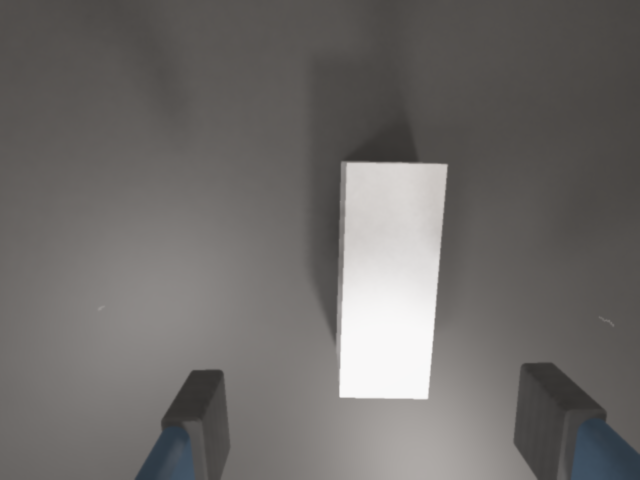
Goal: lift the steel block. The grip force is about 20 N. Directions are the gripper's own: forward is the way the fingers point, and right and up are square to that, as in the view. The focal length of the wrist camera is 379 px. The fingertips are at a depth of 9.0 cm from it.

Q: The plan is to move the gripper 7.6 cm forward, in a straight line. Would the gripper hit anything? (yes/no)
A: yes
